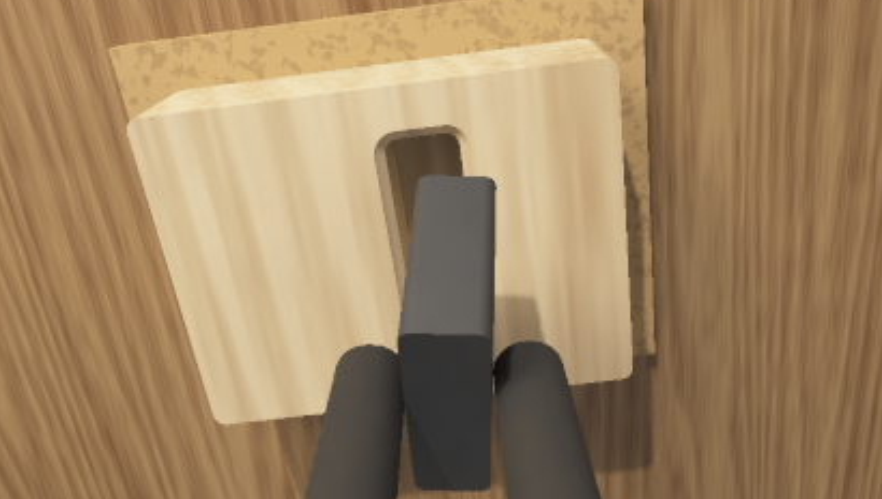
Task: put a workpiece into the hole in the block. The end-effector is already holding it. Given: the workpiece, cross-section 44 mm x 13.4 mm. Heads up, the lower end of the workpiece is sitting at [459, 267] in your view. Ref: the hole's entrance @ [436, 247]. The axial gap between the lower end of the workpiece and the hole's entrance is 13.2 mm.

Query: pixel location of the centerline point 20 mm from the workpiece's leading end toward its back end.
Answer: [453, 352]

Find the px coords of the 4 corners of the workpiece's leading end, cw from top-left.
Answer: [416, 175], [496, 176], [493, 342], [429, 340]

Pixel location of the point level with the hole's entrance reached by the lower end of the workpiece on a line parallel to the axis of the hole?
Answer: [459, 241]

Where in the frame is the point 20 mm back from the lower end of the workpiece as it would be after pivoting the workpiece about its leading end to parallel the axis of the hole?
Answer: [459, 315]

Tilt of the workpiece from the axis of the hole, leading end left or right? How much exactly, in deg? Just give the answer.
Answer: 2° right

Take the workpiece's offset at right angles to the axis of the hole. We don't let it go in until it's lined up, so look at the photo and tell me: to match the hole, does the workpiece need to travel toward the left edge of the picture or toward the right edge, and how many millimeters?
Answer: Toward the left edge, 4.5 mm

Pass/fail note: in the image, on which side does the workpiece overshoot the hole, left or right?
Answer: Right

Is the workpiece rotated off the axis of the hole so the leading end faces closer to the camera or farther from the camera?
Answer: closer

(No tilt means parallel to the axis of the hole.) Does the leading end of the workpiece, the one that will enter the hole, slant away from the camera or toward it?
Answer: toward

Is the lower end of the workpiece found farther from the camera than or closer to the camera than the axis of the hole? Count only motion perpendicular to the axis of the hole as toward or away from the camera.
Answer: closer

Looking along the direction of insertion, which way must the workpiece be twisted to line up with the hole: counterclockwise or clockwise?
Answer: counterclockwise
